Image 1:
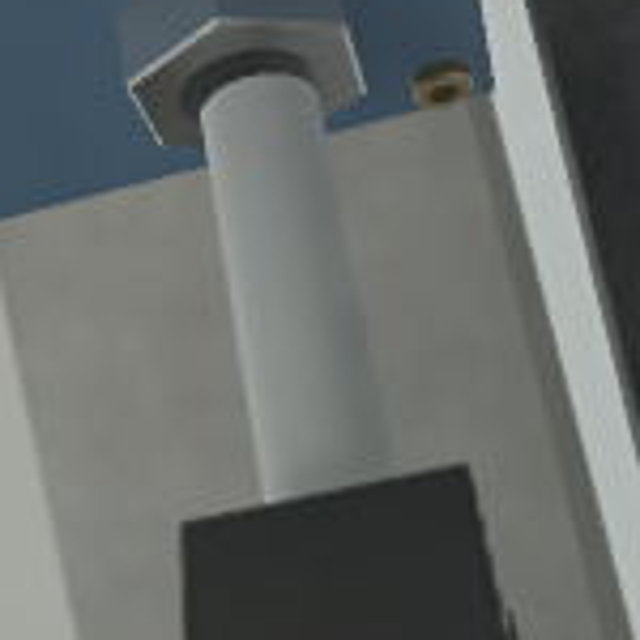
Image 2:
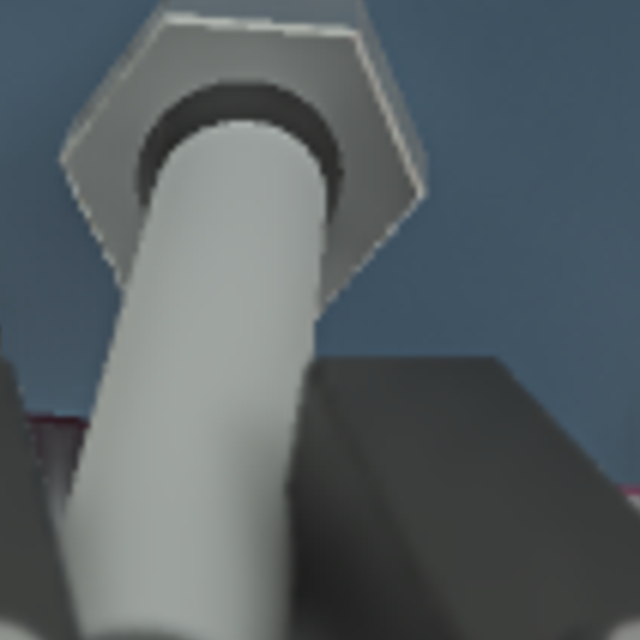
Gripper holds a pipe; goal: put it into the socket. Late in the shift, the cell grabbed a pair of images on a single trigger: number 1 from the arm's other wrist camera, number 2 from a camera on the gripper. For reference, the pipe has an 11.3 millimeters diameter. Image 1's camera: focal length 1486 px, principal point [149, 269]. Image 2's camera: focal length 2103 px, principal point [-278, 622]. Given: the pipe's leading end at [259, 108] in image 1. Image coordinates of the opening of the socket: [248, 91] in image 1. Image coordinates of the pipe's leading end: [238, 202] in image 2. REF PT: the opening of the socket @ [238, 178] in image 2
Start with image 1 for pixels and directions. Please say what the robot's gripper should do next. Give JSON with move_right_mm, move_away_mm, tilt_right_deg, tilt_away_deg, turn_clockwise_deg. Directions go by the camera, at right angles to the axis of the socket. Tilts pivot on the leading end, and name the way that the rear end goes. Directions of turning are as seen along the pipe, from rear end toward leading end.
{"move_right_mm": -0.7, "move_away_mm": 0.4, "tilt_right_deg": 0, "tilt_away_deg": 0, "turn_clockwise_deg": 0}
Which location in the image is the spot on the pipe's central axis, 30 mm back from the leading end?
[314, 399]
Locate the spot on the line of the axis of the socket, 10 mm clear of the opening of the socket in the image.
[265, 180]
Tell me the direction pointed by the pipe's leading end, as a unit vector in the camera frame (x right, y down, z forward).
[-0.12, -0.88, 0.46]
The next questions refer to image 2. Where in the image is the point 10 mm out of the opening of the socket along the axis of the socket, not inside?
[227, 234]
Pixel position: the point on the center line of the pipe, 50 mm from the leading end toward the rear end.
[169, 584]
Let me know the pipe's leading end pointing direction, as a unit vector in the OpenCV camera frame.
[0.27, -0.53, 0.81]
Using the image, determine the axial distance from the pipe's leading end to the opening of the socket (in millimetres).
2.4 mm
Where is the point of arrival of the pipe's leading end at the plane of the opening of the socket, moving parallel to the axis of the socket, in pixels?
[241, 189]
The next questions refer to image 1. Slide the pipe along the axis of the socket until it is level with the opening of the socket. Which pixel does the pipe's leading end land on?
[255, 87]
